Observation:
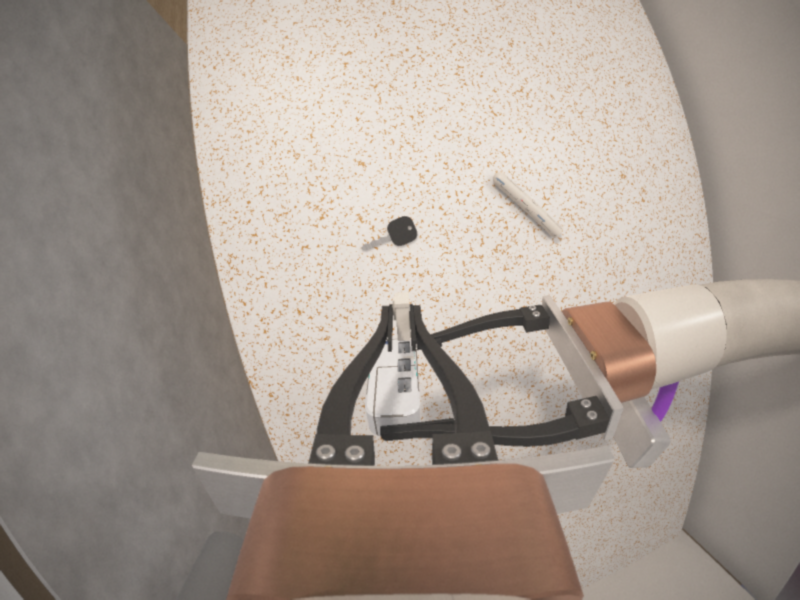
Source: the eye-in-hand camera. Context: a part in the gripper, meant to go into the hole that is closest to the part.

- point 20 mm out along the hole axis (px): (401, 335)
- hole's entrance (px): (404, 364)
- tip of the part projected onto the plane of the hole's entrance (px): (406, 365)
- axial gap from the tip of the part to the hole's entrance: 0.0204 m
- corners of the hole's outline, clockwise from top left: (397, 358), (410, 357), (411, 371), (397, 372)
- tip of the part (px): (404, 335)
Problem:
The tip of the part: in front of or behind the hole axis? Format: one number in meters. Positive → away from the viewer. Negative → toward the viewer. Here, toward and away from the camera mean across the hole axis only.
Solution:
-0.0005
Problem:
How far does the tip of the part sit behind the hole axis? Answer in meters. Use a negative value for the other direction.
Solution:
-0.0005
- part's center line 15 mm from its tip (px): (402, 310)
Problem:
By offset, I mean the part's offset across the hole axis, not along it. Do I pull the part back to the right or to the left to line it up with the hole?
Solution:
left
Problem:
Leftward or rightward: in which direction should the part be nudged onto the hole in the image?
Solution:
Leftward
